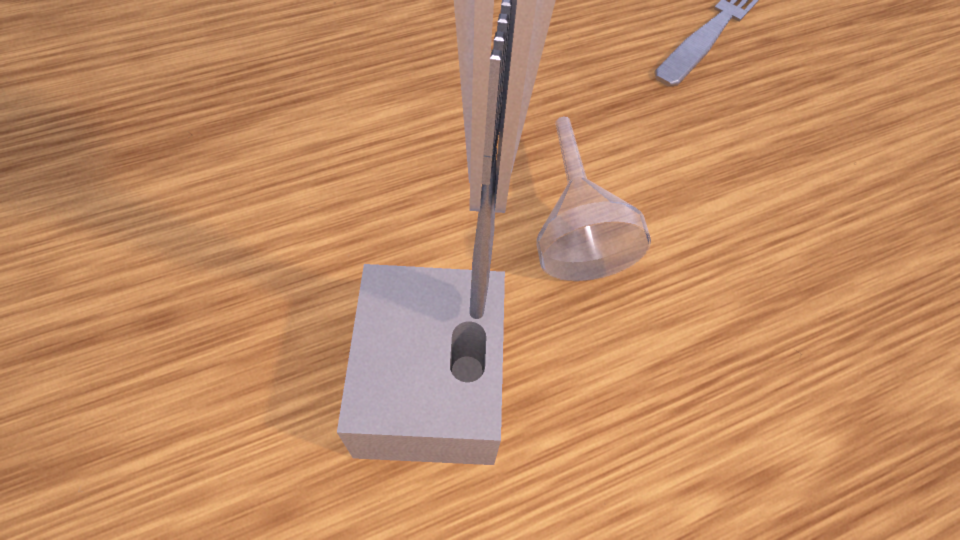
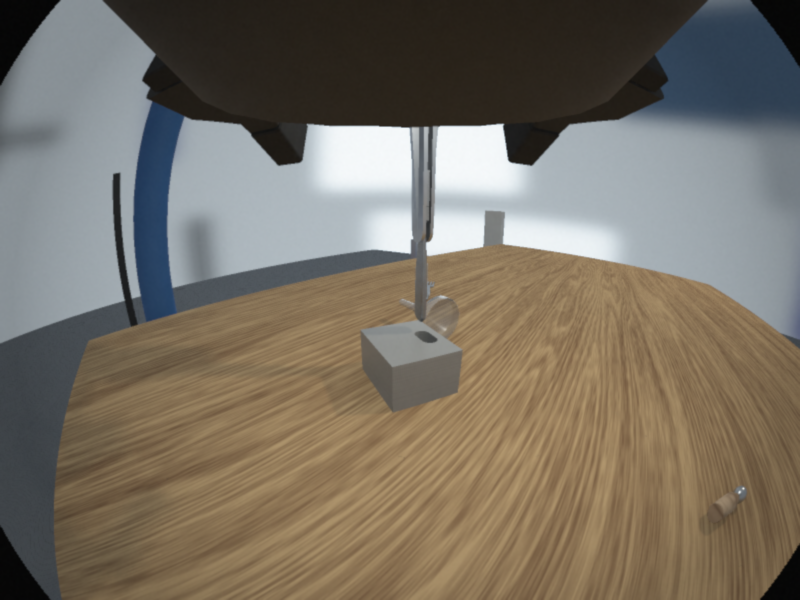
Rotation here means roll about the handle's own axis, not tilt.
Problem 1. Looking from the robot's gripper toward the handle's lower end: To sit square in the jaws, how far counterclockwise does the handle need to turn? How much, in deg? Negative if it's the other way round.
6
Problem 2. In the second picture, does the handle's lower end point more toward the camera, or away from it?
Away
